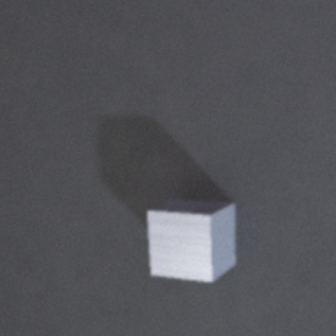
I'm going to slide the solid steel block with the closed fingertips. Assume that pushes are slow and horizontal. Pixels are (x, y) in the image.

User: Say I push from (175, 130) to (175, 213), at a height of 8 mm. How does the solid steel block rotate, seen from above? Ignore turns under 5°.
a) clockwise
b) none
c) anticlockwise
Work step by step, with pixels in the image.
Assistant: In the image, it goes mostly down.
The center of mass is at (192, 238).
The push's line passes left of the center of mass.
Pushing down, left of the center of mass, turns it counterclockwise.
Answer: c
